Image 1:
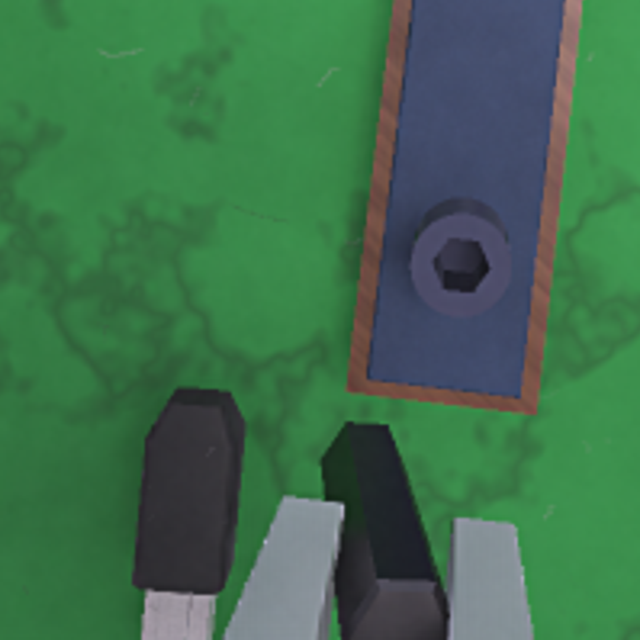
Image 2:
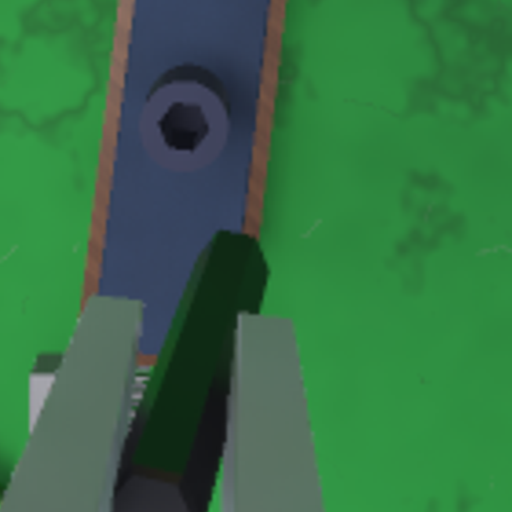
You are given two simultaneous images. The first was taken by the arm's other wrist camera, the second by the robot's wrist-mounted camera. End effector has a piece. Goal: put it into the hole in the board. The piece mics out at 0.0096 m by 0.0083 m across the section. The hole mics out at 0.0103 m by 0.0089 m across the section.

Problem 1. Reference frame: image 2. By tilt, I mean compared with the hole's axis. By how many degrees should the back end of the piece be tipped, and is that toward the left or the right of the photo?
8.8°, toward the right.
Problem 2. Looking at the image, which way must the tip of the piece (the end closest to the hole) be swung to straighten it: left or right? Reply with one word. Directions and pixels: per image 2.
left
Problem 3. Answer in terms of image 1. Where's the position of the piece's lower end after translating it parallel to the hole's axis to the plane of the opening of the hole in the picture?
(397, 285)
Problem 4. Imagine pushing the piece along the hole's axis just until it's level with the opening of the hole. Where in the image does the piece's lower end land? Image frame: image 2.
(240, 108)
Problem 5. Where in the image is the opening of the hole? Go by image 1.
(461, 265)
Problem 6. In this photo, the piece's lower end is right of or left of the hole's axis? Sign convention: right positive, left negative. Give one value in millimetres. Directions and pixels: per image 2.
10.5
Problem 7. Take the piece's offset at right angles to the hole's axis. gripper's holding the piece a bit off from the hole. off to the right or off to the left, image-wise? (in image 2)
to the right
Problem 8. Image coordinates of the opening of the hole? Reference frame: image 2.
(183, 126)
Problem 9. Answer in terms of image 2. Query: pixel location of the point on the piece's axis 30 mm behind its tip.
(179, 430)
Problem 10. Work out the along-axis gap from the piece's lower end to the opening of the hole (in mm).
64.3 mm
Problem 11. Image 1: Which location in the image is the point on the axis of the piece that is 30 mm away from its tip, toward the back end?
(387, 579)
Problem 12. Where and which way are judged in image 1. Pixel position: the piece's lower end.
(362, 460)
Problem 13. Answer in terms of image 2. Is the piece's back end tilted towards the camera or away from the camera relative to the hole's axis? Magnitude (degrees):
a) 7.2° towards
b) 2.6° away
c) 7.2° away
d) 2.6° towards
c
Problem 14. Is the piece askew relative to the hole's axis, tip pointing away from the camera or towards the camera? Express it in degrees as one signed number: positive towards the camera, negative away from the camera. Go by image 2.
7.2
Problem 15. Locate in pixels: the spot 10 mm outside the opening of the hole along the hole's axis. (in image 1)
(460, 283)
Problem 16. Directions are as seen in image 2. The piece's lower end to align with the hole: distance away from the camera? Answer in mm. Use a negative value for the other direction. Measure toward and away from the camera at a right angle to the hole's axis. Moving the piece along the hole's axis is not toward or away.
4.7
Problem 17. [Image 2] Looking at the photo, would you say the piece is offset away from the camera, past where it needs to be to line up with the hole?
No
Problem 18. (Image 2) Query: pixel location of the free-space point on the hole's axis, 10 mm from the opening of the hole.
(180, 144)
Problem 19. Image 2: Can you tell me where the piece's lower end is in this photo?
(234, 261)
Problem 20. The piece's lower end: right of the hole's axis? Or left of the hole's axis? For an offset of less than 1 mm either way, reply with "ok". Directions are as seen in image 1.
Left
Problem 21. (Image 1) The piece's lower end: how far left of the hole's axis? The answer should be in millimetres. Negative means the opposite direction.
10.5
